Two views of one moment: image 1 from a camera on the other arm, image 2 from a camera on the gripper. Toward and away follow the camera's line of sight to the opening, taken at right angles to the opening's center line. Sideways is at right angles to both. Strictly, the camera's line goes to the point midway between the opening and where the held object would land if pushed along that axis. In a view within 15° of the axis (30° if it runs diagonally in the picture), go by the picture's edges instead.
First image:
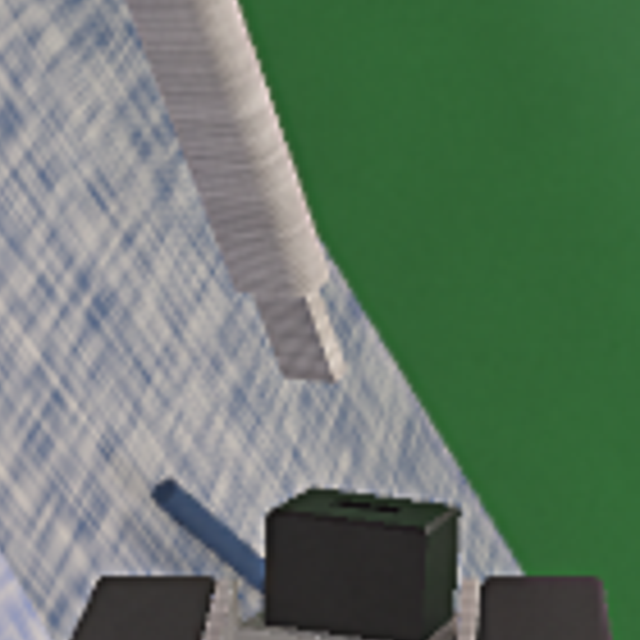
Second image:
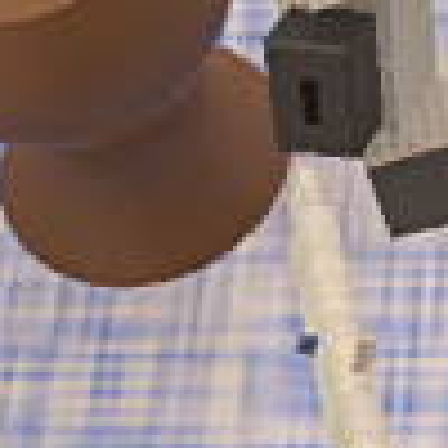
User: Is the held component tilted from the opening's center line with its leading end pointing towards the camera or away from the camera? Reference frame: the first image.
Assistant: Away
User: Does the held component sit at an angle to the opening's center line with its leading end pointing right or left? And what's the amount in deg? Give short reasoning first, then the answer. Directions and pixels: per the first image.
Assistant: Leading end at (315,375)
20 mm back along its center line: (223,121)
If it were straight, that would be at (326,88)
The difference has a component of 97.7 px left
At about 14.92 px/mm, that's 97.7 / 14.92 = 6.5 mm
Its rear end leans asin(6.5 / 20) = 19° that way, so its leading end points right
Answer: Right, 19°
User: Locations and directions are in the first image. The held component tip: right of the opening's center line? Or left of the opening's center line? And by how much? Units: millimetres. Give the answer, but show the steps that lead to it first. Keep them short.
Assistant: Leading end at (315,375), opening at (365,506)
Gap along the axis ≈ 9.6 mm
Pushed straight in, it lands at (310,504)
Its miss has a component of 55.7 px left
Scale that way ≈ 13.54 px/mm
Offset = 55.7 / 13.54 = 4.1 mm
Answer: Left, 4.1 mm
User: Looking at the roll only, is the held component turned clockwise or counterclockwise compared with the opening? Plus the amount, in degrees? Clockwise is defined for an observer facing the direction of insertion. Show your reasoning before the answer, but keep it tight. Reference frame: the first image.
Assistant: Across its leading end, its midline runs from (289,372) to (341,378)
Matched to the opening, that would run from (285,378) to (345,372)
So it's rolled about 17° clockwise
Answer: Clockwise, 17°
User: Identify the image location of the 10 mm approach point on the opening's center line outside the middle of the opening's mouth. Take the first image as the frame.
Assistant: (372,372)
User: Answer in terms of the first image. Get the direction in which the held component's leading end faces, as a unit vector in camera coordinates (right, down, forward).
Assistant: [0.22, 0.74, 0.63]
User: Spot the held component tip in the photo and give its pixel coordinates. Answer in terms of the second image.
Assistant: (300,183)
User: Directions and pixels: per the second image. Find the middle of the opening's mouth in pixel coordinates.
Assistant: (310,102)
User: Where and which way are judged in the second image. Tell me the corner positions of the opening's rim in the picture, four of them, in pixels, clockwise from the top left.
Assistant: (299,78), (317,79), (322,126), (304,125)
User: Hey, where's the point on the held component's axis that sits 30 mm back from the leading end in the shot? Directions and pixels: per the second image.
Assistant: (349,400)
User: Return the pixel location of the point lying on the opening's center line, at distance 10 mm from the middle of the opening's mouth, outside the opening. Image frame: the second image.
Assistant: (277,148)
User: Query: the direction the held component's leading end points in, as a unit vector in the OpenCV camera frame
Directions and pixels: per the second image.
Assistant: [-0.23, -0.75, 0.62]
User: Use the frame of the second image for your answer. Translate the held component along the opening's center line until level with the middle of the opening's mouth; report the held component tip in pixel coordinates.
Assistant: (331,137)
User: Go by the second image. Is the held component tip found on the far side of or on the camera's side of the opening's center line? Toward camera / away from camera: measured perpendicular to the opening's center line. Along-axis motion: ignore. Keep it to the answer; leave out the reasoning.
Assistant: Far side
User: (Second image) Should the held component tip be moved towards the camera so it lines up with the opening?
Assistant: Yes
